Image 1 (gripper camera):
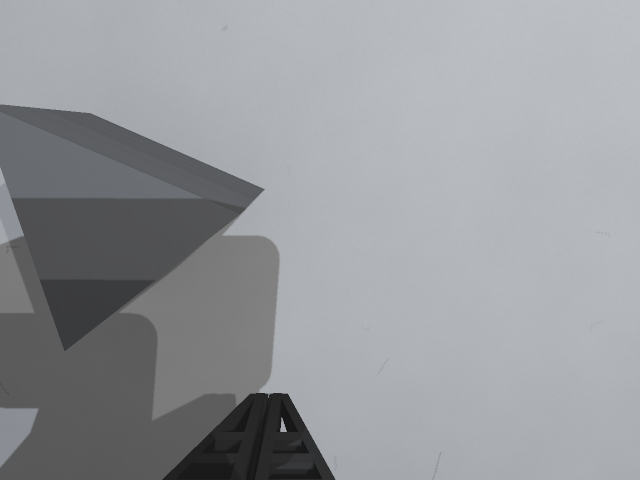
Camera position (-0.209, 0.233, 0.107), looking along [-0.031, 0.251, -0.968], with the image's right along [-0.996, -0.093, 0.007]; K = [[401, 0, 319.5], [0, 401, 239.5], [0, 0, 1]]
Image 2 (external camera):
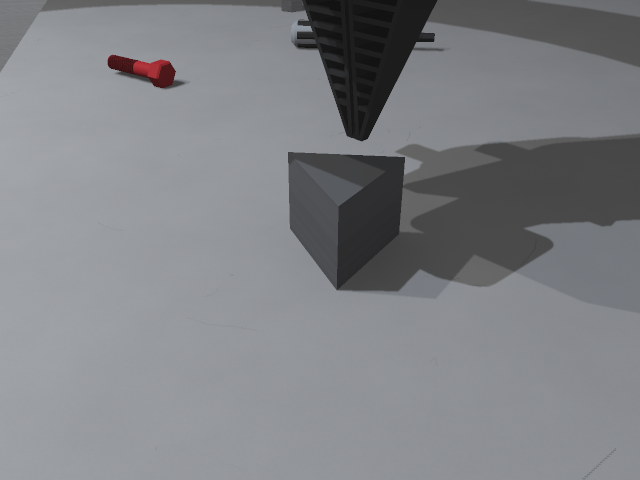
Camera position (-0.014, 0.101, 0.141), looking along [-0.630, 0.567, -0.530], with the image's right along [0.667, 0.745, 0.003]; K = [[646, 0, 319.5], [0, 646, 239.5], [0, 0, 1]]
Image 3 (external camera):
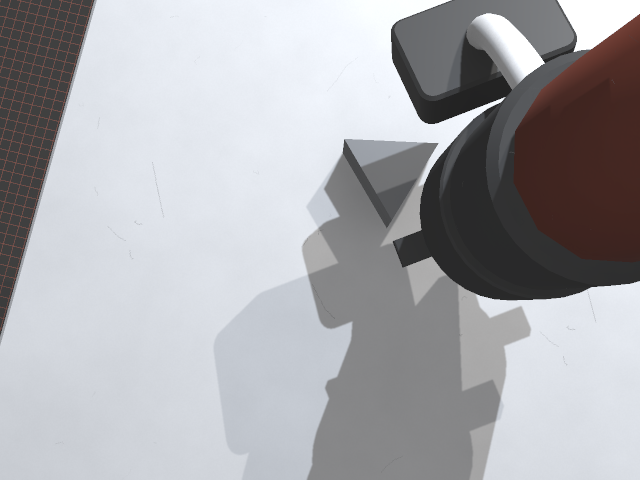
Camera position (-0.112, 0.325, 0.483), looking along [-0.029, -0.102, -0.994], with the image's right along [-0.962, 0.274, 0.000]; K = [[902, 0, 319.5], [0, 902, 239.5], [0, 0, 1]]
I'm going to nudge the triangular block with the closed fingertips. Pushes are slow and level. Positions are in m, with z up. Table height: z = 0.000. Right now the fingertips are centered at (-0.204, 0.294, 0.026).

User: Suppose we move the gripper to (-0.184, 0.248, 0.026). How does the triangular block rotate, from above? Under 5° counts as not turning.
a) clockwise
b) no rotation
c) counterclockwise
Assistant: c

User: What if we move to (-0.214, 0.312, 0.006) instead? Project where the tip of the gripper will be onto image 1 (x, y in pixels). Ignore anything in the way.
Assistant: (310, 413)

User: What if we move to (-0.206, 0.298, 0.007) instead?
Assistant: (283, 370)

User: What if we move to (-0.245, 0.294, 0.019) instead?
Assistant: (436, 395)

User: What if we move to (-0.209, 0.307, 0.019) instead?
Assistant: (291, 427)

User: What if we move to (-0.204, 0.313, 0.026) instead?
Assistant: (264, 467)
